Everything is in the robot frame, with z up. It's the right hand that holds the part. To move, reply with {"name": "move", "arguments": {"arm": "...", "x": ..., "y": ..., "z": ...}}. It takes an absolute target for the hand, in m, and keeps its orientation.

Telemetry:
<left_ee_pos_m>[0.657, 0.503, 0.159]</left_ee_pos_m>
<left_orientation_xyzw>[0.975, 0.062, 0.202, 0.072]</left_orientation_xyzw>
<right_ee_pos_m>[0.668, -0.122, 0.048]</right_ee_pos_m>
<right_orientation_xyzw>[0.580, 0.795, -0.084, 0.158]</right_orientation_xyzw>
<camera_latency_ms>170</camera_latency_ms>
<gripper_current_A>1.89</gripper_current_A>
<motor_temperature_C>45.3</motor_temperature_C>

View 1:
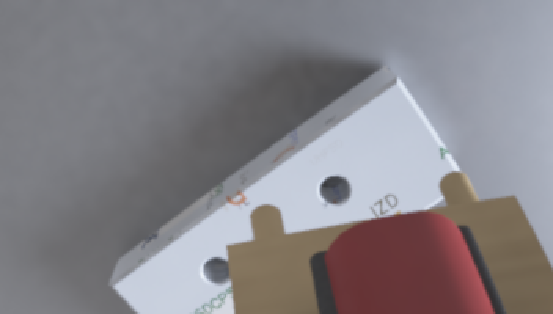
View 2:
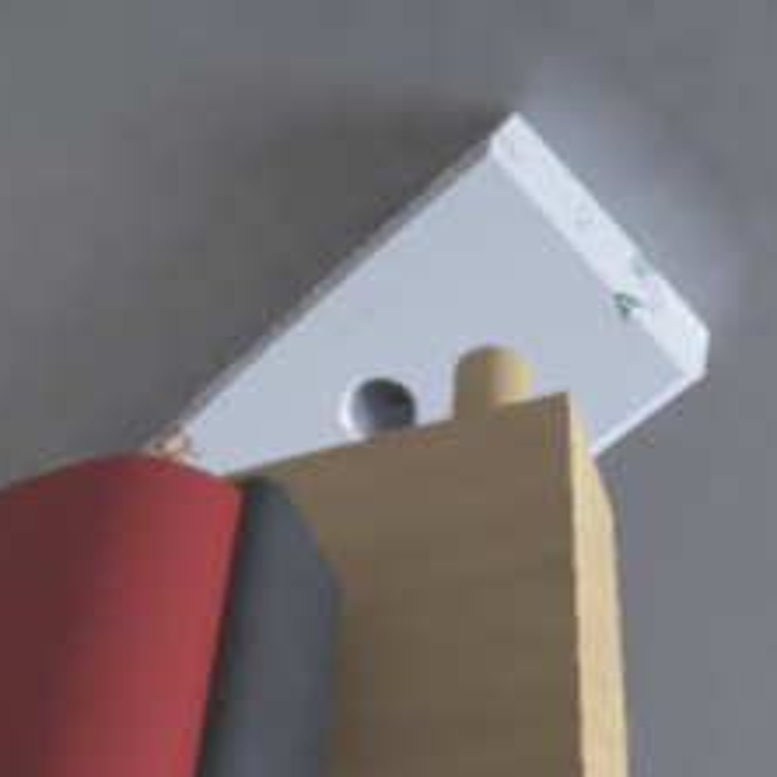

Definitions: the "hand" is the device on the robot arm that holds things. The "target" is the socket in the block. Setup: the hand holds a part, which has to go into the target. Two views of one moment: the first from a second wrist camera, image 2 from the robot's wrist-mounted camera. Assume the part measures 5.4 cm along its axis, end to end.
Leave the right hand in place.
{"name": "move", "arguments": {"arm": "right", "x": 0.668, "y": -0.122, "z": 0.048}}

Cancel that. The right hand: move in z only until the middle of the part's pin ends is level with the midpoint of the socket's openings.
{"name": "move", "arguments": {"arm": "right", "x": 0.668, "y": -0.122, "z": 0.018}}
